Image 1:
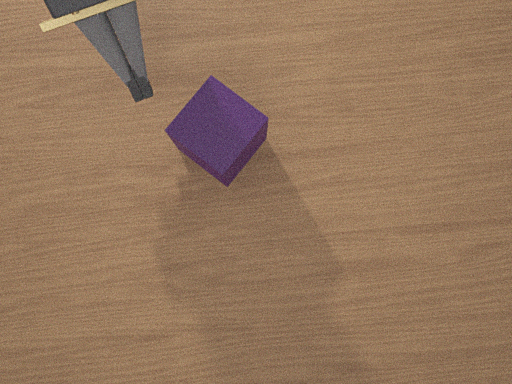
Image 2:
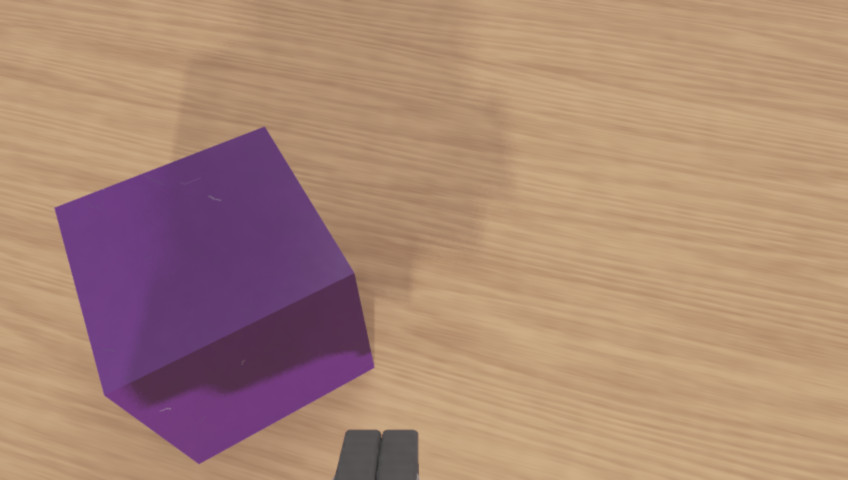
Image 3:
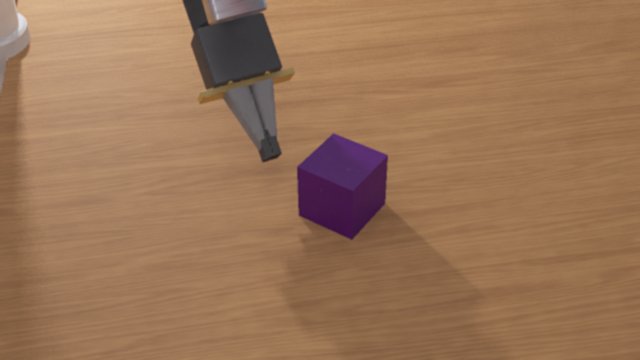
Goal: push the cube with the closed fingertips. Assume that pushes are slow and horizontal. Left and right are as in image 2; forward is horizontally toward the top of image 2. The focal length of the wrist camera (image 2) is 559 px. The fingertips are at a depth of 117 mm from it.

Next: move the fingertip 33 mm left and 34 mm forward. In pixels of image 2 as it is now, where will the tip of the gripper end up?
[252, 320]

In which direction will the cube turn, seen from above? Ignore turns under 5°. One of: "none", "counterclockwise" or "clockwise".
none

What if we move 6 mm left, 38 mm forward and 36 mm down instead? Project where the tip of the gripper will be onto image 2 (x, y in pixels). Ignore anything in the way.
[376, 363]
